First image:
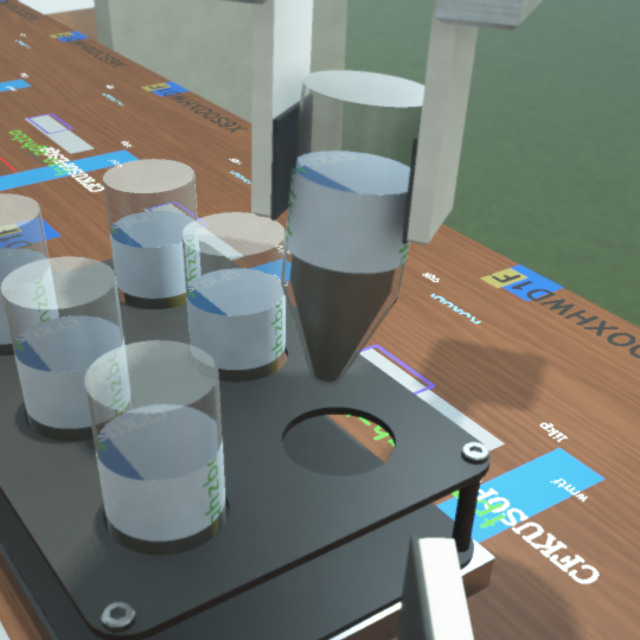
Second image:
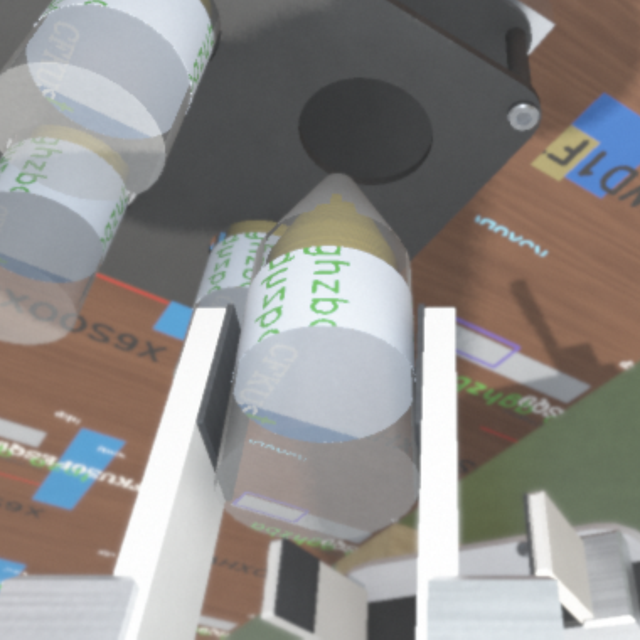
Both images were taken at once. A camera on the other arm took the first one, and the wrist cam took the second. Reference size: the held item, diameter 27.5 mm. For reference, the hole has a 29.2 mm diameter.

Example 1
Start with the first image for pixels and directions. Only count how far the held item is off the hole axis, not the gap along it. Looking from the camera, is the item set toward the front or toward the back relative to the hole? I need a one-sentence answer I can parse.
It is set toward the back.

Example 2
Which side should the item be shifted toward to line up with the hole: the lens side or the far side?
the lens side

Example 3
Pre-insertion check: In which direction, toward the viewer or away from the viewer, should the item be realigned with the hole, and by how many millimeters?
Toward the viewer, 1.4 mm

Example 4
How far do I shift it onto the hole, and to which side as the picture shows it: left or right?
3.8 mm to the right

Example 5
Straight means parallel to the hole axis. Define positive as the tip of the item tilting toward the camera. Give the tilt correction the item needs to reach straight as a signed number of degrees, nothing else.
-3

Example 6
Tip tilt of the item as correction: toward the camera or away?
As correction, the tip should be tilted 3° away from the camera.

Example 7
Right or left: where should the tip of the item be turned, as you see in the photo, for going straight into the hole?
right

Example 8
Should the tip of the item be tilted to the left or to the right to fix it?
The tip should be tilted to the right.

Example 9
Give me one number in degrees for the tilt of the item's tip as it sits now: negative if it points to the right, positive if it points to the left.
+6°
